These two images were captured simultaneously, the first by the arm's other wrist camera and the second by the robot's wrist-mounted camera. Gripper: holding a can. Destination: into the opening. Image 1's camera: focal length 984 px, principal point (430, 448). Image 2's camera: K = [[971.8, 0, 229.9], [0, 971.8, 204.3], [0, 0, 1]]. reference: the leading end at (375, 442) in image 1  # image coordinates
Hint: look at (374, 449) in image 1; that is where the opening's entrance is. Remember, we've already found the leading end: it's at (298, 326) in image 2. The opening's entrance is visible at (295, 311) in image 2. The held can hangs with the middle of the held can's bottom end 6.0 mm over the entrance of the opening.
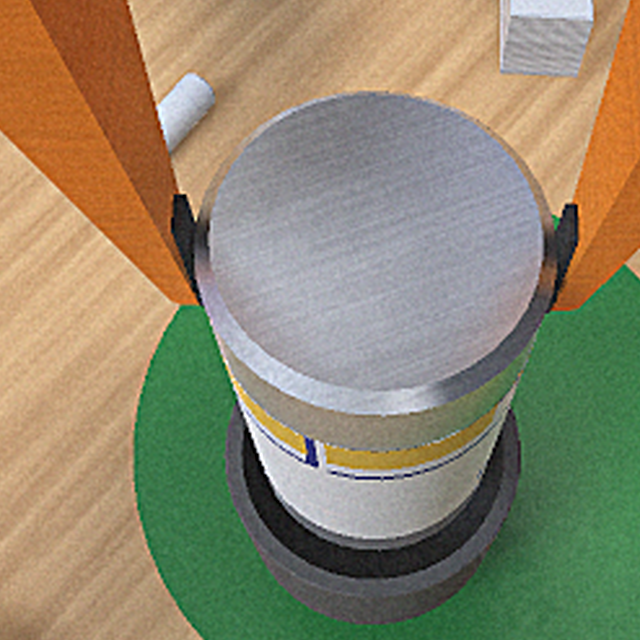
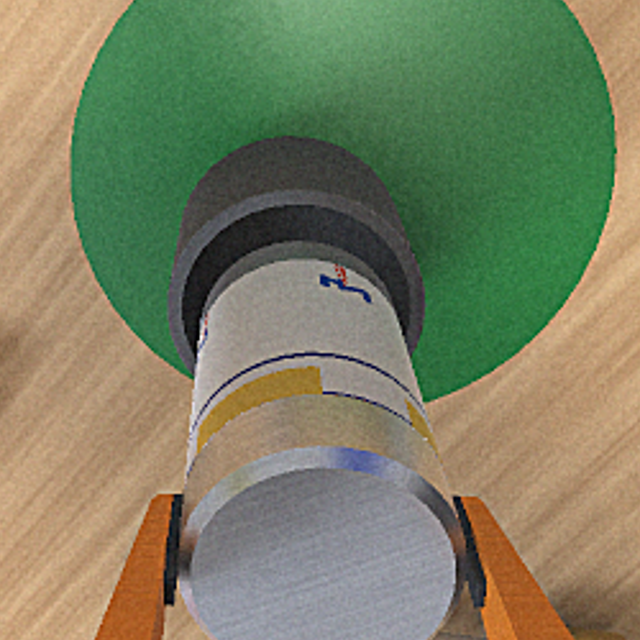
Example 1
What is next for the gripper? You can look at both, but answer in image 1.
It's lined up and straight, so guide it straight in.
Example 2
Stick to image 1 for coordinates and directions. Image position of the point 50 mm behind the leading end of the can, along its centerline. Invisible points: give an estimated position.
(376, 329)
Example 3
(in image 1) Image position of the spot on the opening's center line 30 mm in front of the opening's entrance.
(374, 393)
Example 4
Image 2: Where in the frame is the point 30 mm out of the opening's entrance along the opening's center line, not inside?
(302, 383)
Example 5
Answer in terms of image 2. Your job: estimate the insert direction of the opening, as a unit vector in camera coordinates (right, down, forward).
[0.02, -0.35, 0.94]
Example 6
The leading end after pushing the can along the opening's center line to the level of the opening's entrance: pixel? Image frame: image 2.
(296, 313)
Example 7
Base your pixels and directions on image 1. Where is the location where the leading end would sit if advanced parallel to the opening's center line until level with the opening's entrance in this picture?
(375, 451)
